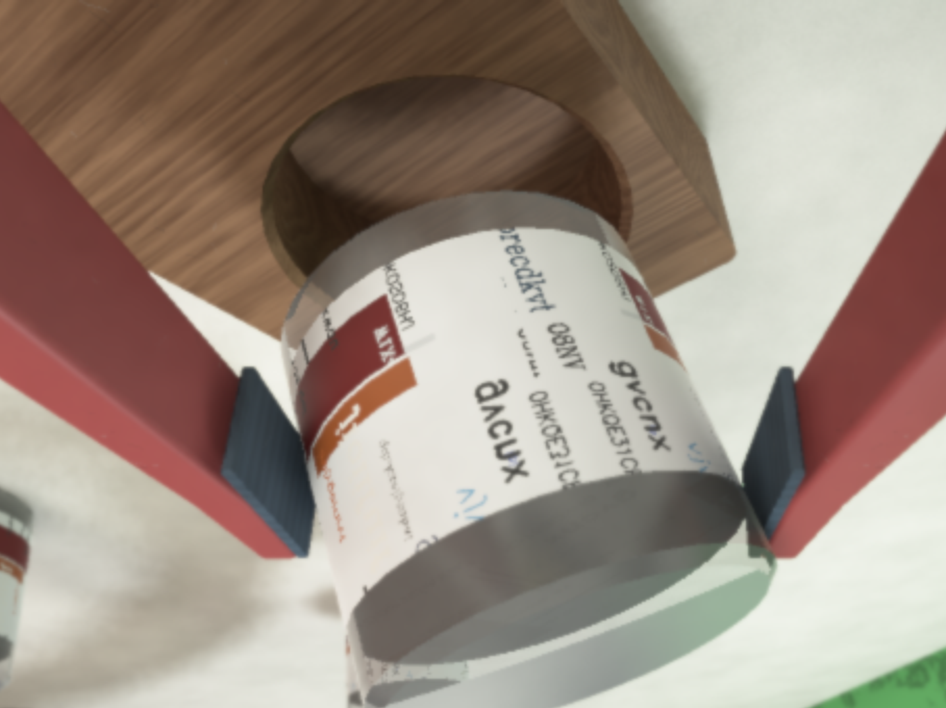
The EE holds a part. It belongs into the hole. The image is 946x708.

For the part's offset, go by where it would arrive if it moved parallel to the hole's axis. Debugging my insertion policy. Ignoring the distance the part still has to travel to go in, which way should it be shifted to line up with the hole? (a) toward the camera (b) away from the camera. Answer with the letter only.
b
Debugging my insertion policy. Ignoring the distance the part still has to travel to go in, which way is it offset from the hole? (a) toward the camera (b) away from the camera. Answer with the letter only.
a
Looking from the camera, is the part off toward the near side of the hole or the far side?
Near side
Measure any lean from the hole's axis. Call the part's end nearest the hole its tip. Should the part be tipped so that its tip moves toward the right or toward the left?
Its tip should move toward the right.
